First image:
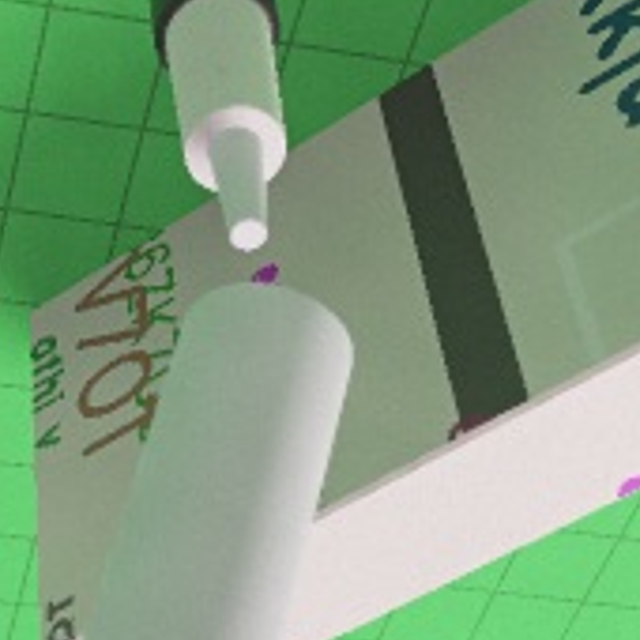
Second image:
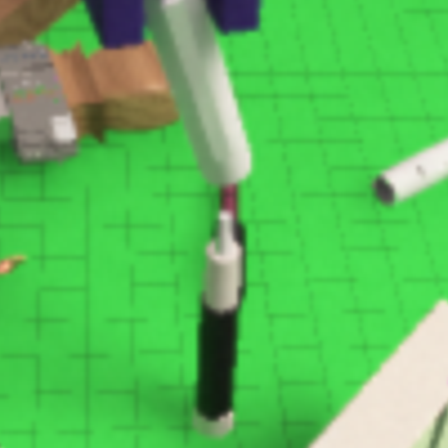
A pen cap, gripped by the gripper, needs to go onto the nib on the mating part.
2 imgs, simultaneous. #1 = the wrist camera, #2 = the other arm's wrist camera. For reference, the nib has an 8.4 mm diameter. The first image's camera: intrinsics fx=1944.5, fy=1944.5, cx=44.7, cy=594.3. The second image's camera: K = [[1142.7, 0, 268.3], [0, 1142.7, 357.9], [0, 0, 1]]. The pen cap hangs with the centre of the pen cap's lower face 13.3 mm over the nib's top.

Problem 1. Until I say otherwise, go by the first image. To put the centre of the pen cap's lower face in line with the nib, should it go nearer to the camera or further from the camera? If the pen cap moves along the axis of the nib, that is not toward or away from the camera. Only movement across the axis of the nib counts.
further
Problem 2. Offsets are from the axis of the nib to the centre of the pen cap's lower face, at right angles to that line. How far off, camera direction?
1.3 mm too close to the camera.
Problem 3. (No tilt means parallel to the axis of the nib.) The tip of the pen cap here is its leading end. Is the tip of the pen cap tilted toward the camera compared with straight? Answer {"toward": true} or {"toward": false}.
{"toward": true}
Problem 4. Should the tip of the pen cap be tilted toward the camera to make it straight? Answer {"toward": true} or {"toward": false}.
{"toward": false}
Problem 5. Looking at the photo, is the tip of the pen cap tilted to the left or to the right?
To the right.
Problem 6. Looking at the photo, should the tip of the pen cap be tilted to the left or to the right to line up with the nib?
To the left.
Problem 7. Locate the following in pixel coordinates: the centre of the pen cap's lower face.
(267, 341)
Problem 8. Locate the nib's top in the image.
(248, 235)
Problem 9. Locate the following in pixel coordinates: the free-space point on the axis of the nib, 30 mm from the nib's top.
(296, 536)
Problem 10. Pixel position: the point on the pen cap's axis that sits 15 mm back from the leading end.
(217, 518)
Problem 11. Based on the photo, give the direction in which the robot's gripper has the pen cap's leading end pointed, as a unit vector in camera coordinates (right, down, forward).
[0.27, -0.80, 0.54]
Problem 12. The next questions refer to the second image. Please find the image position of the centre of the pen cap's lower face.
(225, 165)
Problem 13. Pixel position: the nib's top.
(225, 216)
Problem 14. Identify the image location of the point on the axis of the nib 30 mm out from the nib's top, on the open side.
(231, 104)
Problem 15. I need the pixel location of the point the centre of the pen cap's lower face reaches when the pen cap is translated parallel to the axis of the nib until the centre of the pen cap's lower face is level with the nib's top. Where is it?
(223, 212)
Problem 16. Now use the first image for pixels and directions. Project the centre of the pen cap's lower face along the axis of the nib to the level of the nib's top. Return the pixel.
(248, 219)
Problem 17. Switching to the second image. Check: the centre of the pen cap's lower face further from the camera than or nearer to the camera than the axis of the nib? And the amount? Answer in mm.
1.2 mm further
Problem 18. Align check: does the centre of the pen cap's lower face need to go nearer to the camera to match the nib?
yes
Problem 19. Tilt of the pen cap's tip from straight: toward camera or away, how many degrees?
Away, 14°
